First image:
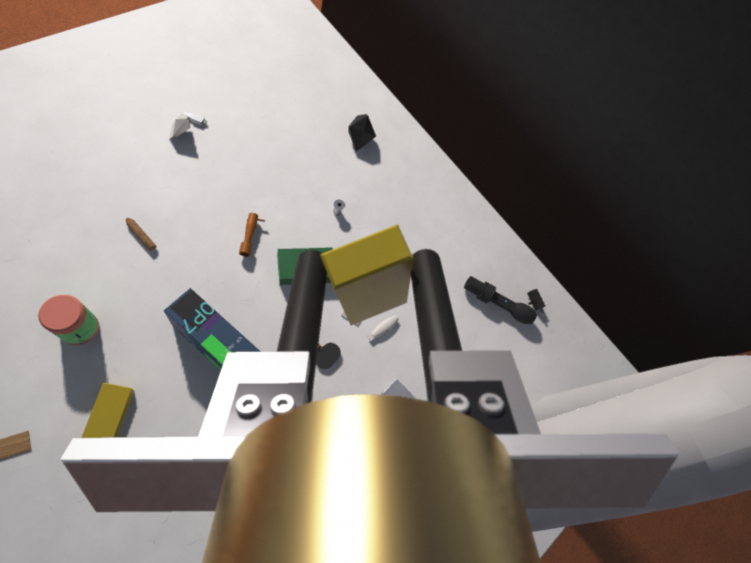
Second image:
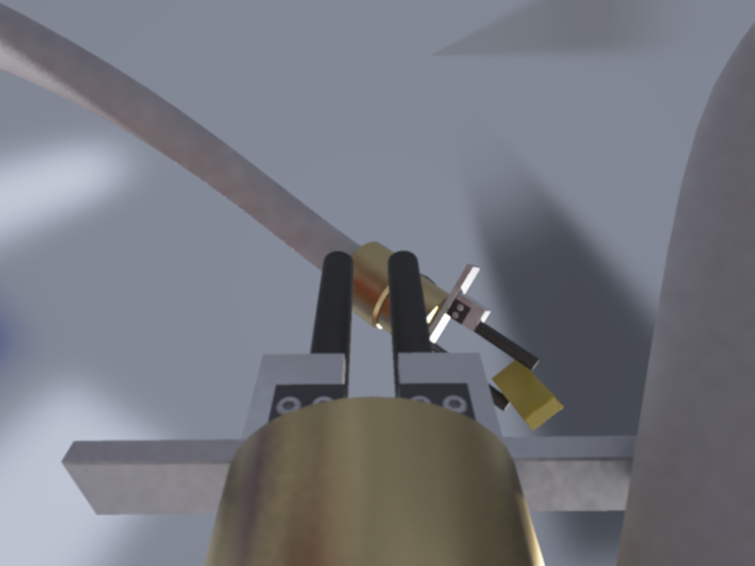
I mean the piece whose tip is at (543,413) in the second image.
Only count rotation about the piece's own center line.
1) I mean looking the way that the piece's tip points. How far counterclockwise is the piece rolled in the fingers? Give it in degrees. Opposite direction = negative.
22
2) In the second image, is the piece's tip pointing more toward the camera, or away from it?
toward
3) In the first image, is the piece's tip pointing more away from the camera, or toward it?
away
